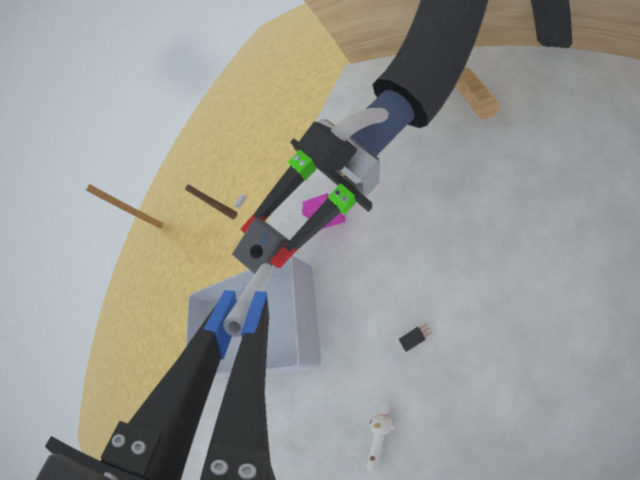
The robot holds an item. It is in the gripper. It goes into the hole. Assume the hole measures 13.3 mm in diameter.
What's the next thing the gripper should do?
Tilt the item's rear end 13° toward the top of the picture and 15° further from the camera, pivoting on its tip. Shift the item 15.7 mm toward the top of the picture and 13.8 mm further from the camera. Then slide it straight in.

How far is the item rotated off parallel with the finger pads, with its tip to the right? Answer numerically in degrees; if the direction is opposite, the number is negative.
-1
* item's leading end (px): [266, 269]
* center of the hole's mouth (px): [256, 251]
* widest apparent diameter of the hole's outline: 15 px
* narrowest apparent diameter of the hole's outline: 13 px
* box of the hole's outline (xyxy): [249, 244, 262, 259]
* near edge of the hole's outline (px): [262, 251]
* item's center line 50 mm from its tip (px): [255, 289]
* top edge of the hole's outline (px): [256, 244]
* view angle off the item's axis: 18°
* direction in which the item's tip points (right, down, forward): [-0.03, -0.16, 0.99]
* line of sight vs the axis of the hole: 26°
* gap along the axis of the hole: 8.8 mm
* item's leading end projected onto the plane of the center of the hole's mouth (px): [270, 269]
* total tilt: 20°
